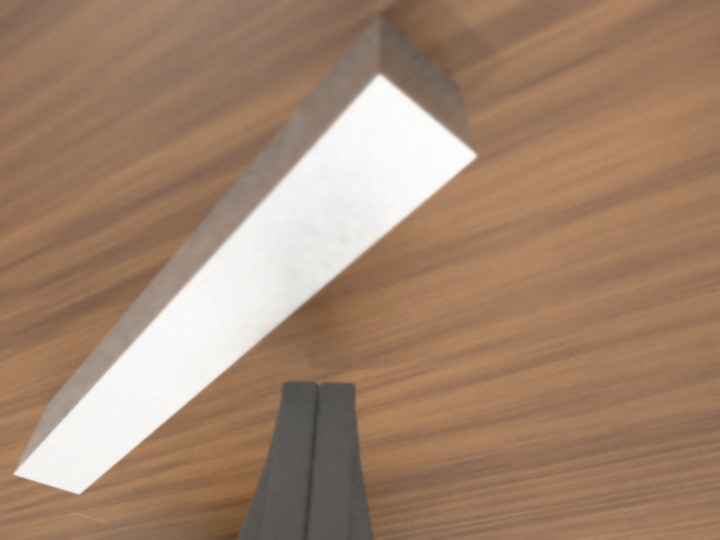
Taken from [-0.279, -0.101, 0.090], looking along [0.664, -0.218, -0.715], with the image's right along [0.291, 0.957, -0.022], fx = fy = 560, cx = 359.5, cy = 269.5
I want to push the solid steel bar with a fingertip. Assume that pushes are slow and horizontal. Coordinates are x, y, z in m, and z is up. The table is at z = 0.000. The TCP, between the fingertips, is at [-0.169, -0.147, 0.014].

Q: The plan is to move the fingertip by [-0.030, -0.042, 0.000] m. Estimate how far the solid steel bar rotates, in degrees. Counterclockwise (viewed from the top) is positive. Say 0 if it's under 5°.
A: -20
